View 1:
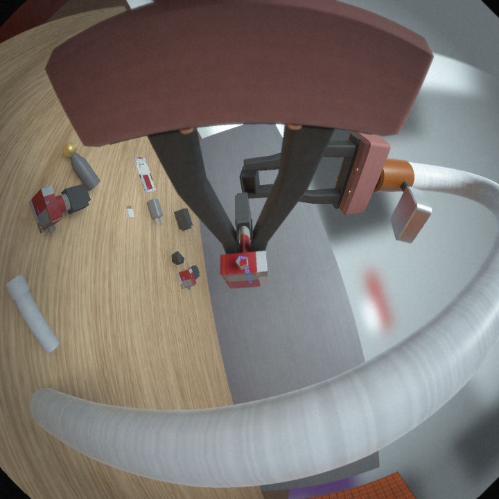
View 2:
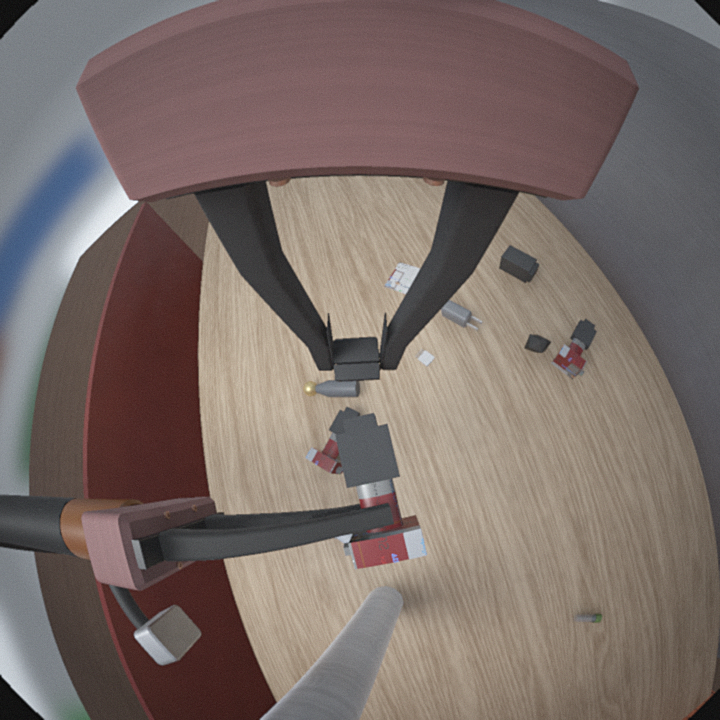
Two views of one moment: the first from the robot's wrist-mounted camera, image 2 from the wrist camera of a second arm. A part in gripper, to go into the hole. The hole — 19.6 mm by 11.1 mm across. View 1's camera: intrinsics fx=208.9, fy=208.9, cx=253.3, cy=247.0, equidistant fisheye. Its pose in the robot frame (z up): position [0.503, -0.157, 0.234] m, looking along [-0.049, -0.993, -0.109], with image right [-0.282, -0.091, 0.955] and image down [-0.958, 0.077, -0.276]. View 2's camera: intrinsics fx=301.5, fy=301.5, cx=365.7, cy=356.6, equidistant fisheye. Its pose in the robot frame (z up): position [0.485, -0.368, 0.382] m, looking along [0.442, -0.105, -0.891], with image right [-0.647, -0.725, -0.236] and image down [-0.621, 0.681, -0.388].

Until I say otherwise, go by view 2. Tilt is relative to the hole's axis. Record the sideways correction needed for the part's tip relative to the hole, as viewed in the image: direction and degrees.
Right, 10°
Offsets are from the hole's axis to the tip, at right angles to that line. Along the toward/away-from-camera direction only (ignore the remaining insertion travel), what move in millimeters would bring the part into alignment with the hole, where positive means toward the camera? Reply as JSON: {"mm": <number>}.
{"mm": 1.8}
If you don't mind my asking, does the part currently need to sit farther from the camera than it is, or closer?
closer
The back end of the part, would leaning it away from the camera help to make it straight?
Yes
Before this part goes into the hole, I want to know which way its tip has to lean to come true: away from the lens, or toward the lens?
Toward the lens
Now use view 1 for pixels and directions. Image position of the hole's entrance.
(248, 186)
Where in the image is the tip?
(243, 198)
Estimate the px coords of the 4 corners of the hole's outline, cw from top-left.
(242, 178), (252, 178), (254, 193), (244, 193)
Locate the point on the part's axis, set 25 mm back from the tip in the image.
(243, 219)
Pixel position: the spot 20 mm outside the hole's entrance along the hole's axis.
(245, 198)
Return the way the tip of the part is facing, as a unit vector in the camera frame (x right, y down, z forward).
[-0.06, -0.89, 0.44]
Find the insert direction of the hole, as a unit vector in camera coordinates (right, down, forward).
[0.15, -0.80, 0.58]
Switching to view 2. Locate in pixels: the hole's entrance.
(358, 380)
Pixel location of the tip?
(359, 416)
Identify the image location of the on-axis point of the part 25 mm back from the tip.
(368, 458)
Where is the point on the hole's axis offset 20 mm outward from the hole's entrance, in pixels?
(359, 415)
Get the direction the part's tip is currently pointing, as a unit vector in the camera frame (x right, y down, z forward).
[-0.22, -0.93, 0.30]
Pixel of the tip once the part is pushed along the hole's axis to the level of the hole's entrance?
(357, 380)
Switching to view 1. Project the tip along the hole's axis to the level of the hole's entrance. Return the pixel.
(246, 185)
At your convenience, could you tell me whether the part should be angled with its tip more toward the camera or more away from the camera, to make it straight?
Away
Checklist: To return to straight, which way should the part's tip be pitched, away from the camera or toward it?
The tip should be pitched 7° away from the camera.
